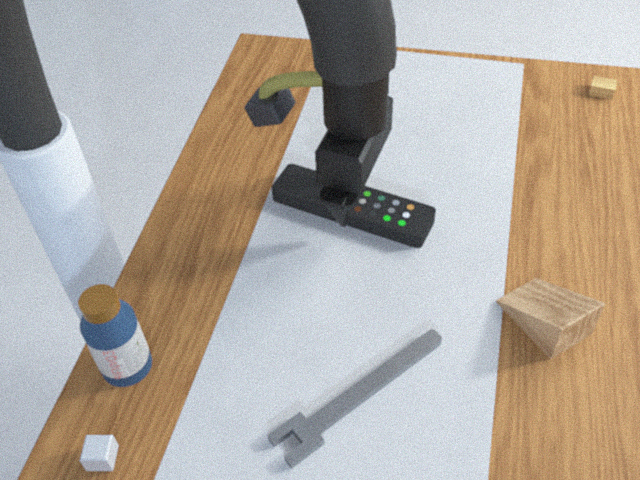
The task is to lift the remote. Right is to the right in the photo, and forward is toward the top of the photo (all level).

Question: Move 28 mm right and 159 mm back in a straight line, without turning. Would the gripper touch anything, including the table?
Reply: No.
